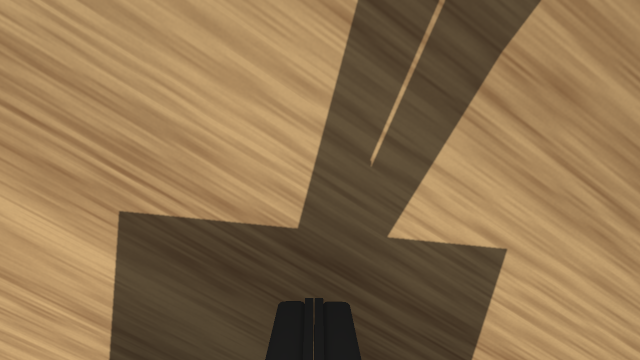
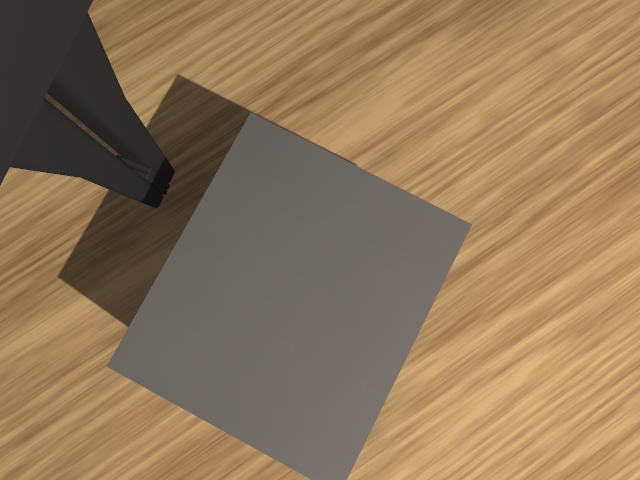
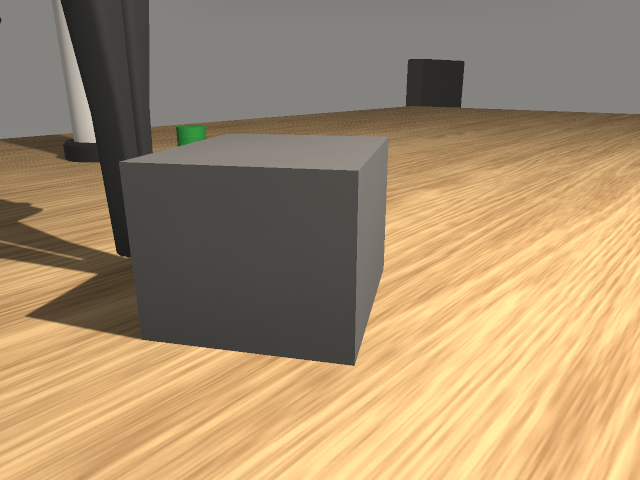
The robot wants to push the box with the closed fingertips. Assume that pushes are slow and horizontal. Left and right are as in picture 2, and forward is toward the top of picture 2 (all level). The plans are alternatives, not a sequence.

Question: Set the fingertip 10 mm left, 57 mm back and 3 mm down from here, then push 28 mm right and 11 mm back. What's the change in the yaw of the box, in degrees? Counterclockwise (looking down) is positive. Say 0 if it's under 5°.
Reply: 12

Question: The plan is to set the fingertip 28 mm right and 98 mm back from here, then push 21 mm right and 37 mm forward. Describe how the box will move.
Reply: It slides along with almost no turn.

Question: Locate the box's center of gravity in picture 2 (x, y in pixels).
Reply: [297, 298]

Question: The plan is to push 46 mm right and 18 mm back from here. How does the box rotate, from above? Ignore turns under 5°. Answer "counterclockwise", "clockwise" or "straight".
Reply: clockwise

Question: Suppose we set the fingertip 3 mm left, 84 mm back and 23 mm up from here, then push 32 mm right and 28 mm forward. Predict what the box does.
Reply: It slides, and turns clockwise by about 10° (seen from above).

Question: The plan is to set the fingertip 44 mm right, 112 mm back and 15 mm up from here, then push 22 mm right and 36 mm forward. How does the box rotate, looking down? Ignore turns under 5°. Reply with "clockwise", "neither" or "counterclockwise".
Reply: counterclockwise

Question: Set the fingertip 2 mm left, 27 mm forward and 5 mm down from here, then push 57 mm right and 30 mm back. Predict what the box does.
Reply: It slides, and turns clockwise by about 15° (seen from above).

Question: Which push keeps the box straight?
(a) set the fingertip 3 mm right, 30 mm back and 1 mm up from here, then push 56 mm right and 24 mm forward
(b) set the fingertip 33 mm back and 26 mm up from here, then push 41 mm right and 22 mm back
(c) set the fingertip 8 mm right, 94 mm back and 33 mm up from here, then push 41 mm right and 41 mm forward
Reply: (c)

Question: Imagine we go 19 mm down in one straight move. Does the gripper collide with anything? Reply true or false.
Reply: true

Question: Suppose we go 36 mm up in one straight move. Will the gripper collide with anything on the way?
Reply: No

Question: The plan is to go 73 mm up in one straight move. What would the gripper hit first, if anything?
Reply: Nothing

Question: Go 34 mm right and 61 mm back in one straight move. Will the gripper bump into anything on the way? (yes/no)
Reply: yes

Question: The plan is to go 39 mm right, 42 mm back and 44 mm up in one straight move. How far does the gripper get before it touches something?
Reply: About 37 mm
